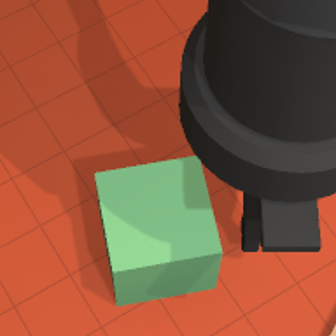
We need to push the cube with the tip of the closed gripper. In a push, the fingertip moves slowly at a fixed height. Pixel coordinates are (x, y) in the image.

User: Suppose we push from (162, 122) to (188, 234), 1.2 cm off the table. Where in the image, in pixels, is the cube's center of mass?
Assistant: (156, 232)

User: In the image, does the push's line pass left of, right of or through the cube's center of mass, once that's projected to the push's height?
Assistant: Right of it

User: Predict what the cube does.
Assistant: It slides, and turns clockwise by about 40° (seen from above).
